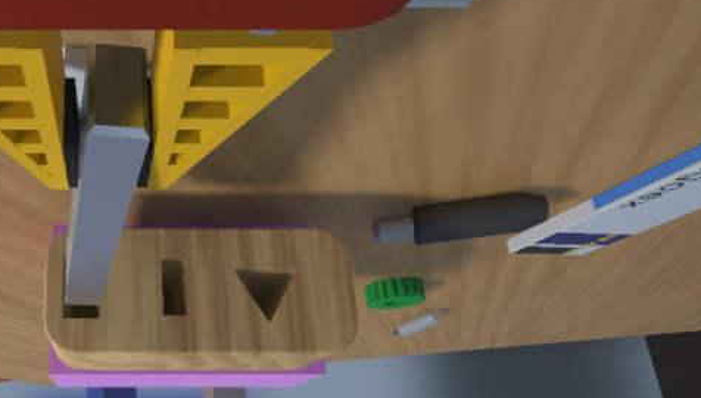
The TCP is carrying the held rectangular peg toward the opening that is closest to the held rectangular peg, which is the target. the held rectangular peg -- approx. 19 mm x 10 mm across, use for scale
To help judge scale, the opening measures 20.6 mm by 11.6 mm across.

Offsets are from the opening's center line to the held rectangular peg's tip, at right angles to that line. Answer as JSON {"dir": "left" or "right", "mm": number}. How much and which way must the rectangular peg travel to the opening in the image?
{"dir": "left", "mm": 0.7}
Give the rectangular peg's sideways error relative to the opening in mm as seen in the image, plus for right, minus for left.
+0.7 mm
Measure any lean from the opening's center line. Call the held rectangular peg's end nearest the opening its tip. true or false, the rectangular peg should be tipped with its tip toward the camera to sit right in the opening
false
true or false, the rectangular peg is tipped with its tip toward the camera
true
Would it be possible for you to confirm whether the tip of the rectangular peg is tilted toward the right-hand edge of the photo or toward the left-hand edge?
It is tilted toward the left-hand edge.
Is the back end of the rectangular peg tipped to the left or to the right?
right
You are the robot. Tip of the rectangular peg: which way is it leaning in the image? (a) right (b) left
b
